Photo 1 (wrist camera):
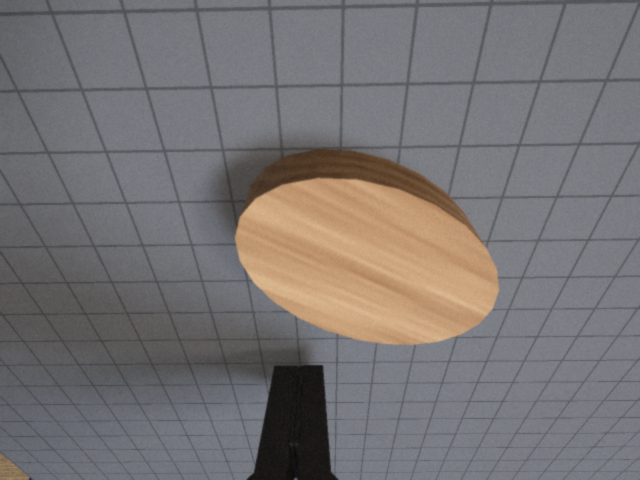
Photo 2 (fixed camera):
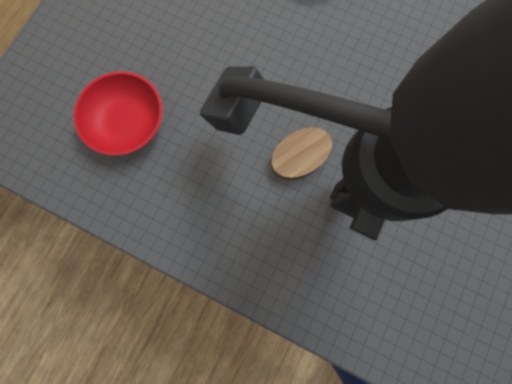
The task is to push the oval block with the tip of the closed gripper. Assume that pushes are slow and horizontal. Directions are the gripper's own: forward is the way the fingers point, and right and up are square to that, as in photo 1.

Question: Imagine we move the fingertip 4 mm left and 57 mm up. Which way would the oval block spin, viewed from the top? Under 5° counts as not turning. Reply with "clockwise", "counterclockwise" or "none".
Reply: clockwise

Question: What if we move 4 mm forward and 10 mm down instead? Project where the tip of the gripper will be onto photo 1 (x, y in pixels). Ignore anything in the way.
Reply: (302, 390)

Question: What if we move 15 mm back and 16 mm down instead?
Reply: (301, 449)
